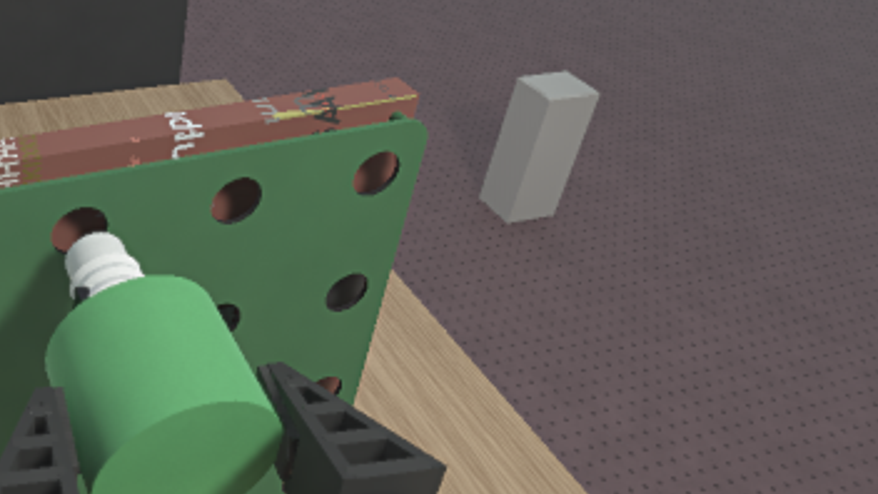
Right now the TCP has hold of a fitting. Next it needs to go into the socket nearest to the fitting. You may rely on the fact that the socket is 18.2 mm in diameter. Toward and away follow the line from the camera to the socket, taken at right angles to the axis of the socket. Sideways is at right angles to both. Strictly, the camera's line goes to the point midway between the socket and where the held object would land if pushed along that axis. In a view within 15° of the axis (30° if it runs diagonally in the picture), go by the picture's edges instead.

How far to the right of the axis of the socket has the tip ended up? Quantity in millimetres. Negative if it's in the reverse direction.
0.3
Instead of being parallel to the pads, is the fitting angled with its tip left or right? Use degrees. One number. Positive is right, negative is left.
-7
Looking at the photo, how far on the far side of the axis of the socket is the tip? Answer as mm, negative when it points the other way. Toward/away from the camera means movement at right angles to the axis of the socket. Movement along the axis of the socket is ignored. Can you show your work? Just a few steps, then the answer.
Tip at [93, 254], socket at [79, 231]
Gap along the axis ≈ 9.6 mm
Pushed straight in, it lands at [82, 234]
Its miss has a component of 4.4 px to the far side
Scale that way ≈ 2.43 px/mm
Offset = 4.4 / 2.43 = 1.8 mm
So: 1.8
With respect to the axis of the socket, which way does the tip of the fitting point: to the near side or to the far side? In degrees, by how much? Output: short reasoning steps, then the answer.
Tip at [93, 254]
50 mm back along its center line: [154, 391]
If it were straight, that would be at [162, 380]
The difference has a component of 5.8 px to the far side
At about 2.49 px/mm, that's 5.8 / 2.49 = 2.3 mm
Its tail end leans asin(2.3 / 50) = 3° that way, so its tip points to the near side
So: near side, 3°
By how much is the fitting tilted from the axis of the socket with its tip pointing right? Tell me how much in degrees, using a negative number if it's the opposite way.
4
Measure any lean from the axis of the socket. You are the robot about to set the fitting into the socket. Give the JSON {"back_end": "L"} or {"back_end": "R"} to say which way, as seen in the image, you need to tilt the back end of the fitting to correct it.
{"back_end": "R"}
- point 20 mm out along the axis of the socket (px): [103, 274]
